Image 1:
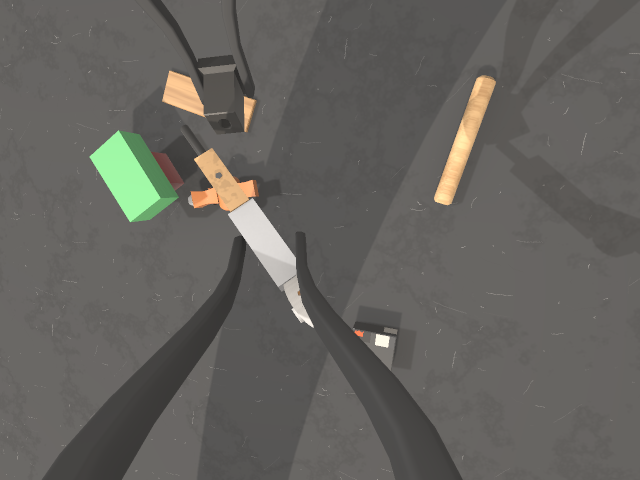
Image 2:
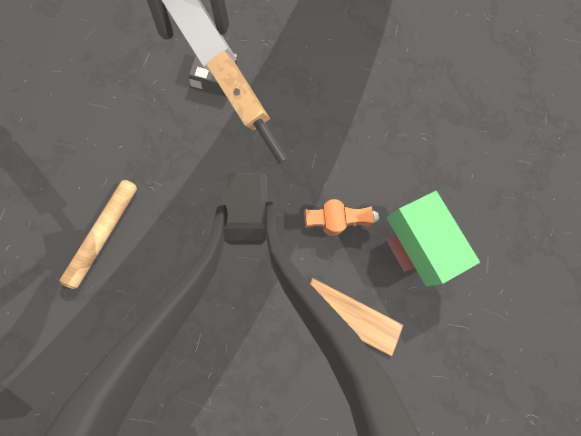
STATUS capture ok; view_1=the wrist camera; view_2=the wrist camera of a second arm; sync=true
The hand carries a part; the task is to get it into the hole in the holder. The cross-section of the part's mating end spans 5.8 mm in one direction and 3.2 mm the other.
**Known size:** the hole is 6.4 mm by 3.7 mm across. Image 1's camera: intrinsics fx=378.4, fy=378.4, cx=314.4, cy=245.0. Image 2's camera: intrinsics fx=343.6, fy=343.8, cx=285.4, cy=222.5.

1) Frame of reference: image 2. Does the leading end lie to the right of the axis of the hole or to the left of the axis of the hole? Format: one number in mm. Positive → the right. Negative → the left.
12.2
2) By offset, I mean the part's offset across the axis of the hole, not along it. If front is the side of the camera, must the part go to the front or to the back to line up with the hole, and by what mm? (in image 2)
To the back, 6.5 mm.
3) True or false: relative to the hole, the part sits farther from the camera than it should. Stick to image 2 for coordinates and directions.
False
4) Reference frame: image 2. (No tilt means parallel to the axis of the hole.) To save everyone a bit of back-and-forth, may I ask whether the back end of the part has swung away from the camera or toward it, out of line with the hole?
Away
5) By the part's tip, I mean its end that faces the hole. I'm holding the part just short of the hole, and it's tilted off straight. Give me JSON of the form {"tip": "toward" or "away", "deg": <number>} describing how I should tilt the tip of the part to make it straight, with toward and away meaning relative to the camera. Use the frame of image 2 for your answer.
{"tip": "away", "deg": 5}
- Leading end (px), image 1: (185, 129)
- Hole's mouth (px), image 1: (225, 124)
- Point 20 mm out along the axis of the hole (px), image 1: (225, 174)
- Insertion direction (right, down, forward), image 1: [-0.07, -0.97, 0.23]
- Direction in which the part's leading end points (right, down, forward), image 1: [-0.58, -0.78, 0.22]
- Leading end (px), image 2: (283, 161)
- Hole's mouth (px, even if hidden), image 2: (247, 174)
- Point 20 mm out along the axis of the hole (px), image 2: (246, 115)
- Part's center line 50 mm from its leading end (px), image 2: (201, 32)
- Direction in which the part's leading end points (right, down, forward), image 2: [0.53, 0.84, 0.03]
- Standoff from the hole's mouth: 3.6 mm
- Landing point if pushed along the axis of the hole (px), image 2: (283, 172)
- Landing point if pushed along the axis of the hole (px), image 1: (185, 120)
